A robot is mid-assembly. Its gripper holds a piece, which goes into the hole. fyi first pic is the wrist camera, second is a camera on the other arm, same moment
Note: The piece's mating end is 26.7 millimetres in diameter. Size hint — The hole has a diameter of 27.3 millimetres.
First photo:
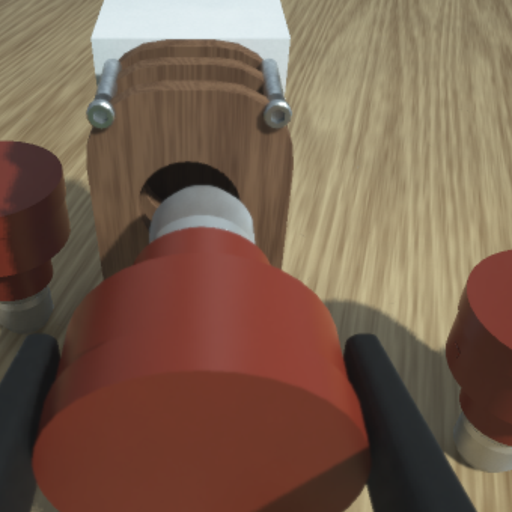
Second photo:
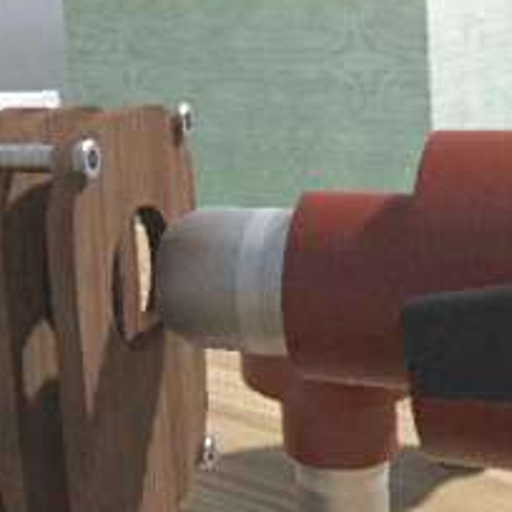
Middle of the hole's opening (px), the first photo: x=188, y=207
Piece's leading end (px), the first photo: x=201, y=219
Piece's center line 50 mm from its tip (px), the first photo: x=201, y=361
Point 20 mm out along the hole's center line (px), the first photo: x=187, y=253
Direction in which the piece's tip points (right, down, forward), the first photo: [0.00, -0.70, 0.72]
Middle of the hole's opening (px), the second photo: x=144, y=277
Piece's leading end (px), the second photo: x=176, y=274
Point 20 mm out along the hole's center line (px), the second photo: x=242, y=284
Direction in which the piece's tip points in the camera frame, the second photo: [-0.90, 0.01, 0.44]
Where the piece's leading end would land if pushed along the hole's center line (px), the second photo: x=152, y=273
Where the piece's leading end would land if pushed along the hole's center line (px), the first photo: x=201, y=208
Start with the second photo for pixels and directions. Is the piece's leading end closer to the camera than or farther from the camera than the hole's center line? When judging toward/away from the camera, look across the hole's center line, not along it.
Farther
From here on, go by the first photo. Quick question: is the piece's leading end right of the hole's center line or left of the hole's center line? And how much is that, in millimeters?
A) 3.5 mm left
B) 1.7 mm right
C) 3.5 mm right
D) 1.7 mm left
C
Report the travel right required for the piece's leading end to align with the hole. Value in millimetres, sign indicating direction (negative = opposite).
-3.5
